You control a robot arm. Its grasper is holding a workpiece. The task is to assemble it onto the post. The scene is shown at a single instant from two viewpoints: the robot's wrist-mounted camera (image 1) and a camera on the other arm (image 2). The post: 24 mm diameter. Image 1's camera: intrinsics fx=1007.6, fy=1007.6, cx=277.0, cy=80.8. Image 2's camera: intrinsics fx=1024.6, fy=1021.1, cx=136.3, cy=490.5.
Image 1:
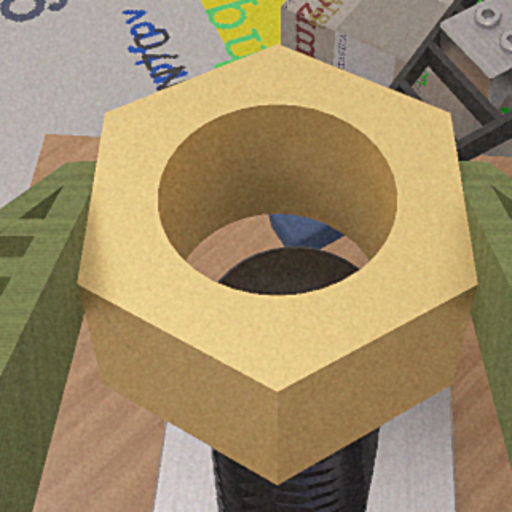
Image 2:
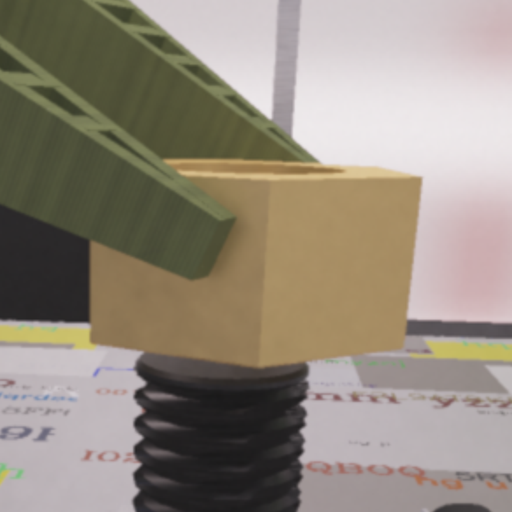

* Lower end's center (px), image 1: (277,298)
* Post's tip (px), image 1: (295,323)
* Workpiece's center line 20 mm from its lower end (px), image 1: (277,194)
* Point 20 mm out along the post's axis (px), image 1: (297,224)
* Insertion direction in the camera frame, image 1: [0.00, 0.69, 0.72]
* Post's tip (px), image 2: (222,358)
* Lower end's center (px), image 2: (237,328)
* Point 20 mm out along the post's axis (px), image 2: (229,202)
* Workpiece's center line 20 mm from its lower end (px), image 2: (246,171)
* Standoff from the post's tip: 4 mm
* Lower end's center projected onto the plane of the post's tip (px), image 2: (236,356)
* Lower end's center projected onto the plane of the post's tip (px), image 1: (277,315)

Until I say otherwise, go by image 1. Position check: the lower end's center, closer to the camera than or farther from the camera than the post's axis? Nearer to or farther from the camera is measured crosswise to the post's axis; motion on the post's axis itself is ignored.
Farther

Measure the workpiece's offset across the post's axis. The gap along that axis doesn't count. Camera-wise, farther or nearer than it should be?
Farther

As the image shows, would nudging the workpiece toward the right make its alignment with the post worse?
No

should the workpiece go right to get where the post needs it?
yes

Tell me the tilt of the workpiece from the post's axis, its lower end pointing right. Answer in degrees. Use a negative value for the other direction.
0

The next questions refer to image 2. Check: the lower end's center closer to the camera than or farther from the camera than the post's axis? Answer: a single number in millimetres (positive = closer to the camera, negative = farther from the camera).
-2

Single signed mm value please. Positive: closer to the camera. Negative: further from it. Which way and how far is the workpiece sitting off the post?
-2
